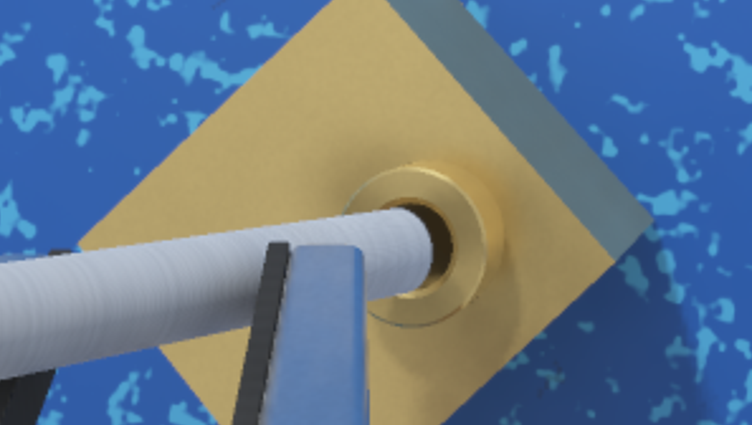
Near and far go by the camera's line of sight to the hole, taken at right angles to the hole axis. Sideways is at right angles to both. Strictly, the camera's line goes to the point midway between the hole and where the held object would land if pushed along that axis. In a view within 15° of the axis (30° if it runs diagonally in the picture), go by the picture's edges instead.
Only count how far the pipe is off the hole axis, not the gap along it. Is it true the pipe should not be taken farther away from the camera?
No
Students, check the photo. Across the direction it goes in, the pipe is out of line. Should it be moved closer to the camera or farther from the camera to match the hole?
Farther
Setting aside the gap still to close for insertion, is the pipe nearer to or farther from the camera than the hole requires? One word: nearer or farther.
nearer
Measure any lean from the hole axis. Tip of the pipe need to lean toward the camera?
No
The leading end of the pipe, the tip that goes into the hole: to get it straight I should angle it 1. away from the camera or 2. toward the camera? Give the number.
1
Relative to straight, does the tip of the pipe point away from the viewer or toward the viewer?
toward
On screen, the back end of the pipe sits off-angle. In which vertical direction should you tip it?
Down
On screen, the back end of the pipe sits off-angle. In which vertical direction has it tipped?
Up
